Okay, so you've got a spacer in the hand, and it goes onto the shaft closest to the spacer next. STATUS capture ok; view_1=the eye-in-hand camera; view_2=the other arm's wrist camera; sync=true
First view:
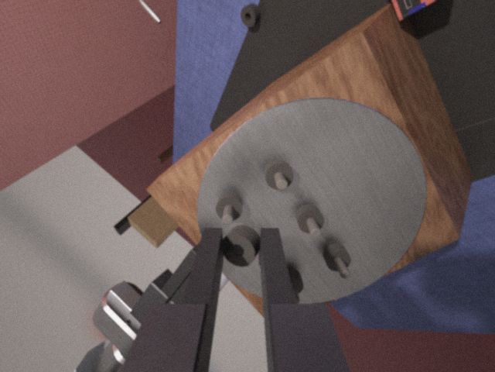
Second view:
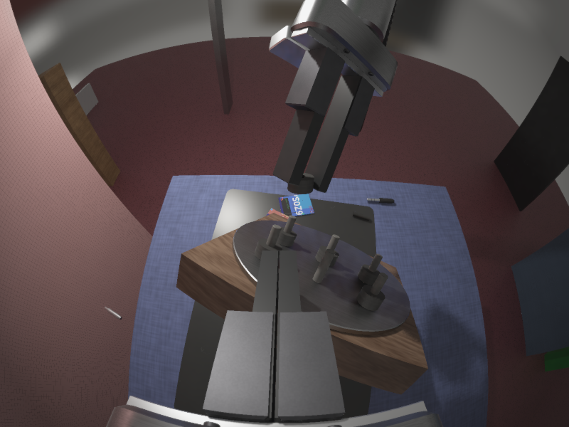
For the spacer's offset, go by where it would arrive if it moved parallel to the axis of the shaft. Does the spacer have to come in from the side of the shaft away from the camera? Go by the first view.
No
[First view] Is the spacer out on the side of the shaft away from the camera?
No
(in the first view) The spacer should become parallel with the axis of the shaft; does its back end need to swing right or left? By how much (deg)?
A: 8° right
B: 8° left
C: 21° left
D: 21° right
D
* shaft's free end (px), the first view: (227, 220)
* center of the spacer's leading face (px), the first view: (245, 240)
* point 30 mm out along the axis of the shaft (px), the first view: (224, 243)
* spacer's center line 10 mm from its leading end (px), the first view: (238, 249)
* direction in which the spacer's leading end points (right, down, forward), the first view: [0.37, -0.32, 0.88]
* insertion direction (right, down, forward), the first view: [0.00, -0.37, 0.93]
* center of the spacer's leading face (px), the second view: (300, 189)
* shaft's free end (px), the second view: (277, 226)
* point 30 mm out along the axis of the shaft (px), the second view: (290, 191)
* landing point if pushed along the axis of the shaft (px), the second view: (286, 225)
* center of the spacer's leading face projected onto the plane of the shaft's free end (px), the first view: (245, 214)
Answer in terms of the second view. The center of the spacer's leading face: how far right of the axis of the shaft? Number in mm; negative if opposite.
7
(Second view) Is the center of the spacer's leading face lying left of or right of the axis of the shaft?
right
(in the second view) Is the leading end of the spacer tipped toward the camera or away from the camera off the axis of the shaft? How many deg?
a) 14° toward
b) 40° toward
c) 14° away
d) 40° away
c
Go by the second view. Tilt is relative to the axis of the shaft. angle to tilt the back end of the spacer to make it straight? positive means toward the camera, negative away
-14°
